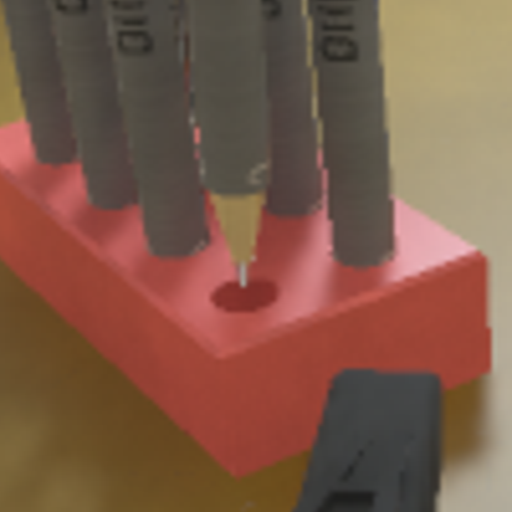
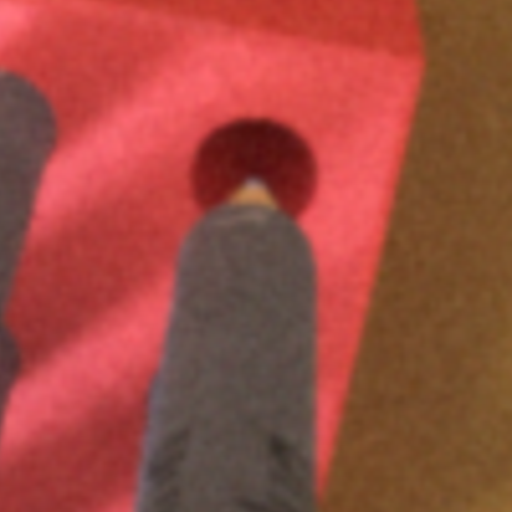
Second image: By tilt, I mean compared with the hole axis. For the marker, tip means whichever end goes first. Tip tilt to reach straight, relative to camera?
5° toward the camera.
